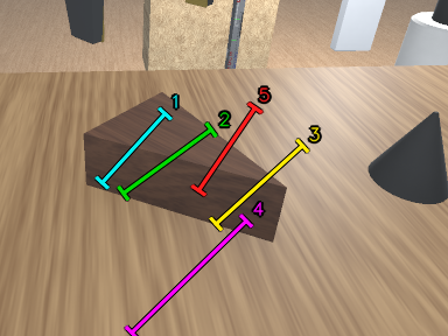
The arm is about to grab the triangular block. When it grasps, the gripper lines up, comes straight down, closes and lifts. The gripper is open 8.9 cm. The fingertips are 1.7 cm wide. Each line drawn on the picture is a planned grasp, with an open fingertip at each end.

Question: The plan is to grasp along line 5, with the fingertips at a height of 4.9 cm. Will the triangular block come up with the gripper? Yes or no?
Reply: No
